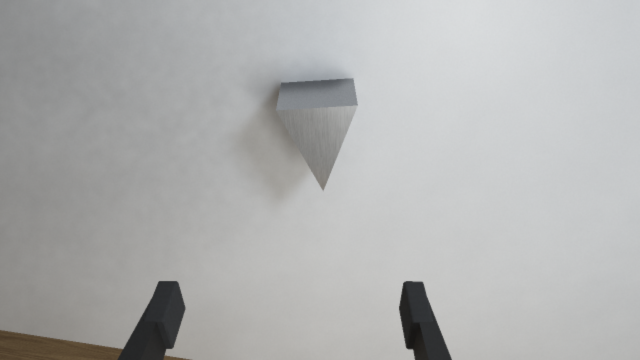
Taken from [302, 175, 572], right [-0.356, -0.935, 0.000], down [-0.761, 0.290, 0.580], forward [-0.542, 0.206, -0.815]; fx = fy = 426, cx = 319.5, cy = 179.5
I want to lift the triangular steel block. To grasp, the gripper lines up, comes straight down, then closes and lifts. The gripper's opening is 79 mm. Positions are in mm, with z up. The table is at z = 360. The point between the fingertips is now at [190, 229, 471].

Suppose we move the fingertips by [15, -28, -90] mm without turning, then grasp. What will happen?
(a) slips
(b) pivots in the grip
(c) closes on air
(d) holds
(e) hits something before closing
d

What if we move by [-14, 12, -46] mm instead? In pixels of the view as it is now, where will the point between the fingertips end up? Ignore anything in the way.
[285, 242]

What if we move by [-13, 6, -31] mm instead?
[295, 258]
